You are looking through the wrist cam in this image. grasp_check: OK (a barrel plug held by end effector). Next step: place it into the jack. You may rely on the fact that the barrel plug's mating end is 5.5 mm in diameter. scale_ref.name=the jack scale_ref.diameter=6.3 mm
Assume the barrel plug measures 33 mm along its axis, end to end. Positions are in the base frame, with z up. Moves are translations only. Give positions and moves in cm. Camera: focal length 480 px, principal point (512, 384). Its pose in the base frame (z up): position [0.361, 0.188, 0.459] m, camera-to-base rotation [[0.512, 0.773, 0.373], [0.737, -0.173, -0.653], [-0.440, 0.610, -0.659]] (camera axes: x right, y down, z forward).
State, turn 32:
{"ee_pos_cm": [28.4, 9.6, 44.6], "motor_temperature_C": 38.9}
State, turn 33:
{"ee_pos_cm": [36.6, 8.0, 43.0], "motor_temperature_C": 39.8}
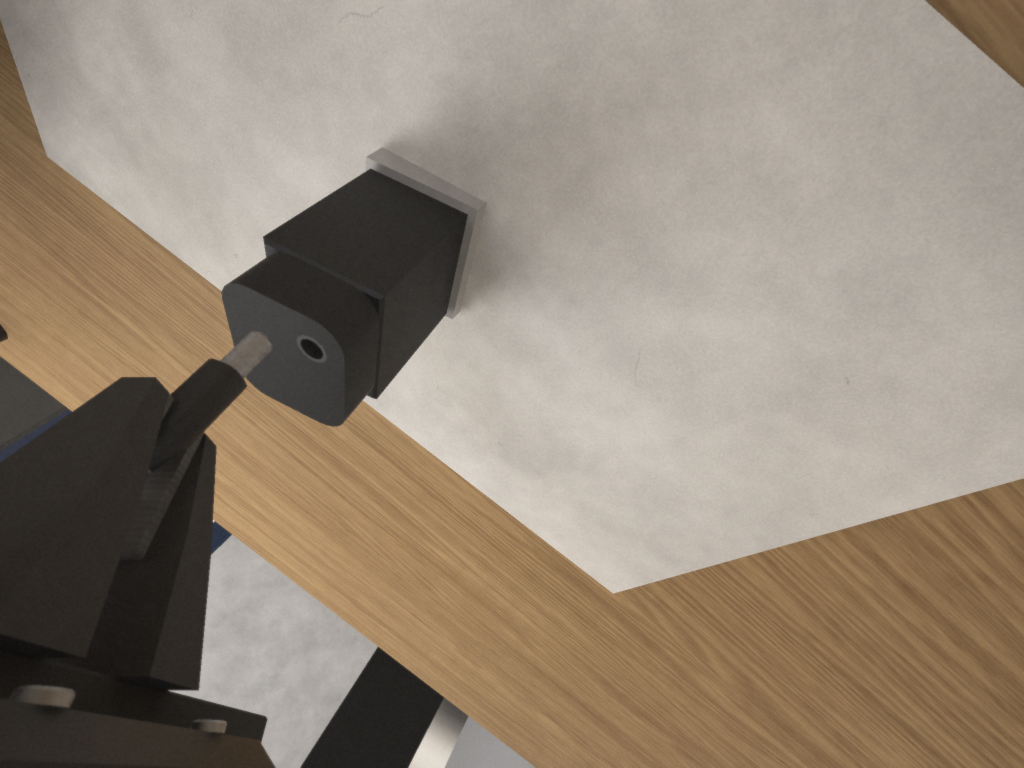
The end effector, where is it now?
[36.6, 8.0, 43.0]
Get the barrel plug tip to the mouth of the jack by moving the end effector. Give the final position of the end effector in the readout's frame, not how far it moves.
[37.4, 7.5, 42.0]
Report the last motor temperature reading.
39.8 C
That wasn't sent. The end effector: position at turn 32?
[28.4, 9.6, 44.6]
